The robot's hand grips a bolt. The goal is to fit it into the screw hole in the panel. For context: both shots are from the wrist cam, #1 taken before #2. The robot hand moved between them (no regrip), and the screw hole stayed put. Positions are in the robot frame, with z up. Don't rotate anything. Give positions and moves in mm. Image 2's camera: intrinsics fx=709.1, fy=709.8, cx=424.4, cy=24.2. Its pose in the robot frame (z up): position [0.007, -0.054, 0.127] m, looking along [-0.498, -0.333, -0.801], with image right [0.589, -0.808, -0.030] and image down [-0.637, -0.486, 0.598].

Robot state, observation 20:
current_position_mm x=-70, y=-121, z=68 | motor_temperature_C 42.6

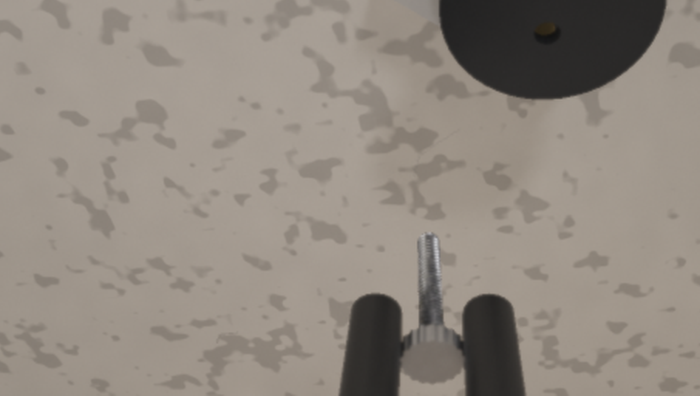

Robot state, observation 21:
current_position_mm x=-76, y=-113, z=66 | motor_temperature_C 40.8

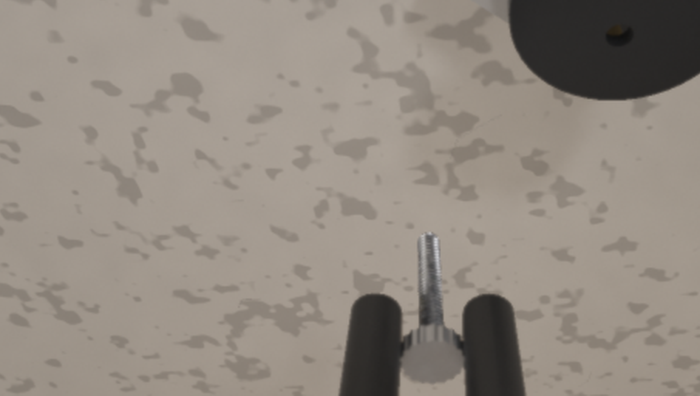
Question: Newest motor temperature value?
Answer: 40.8 C
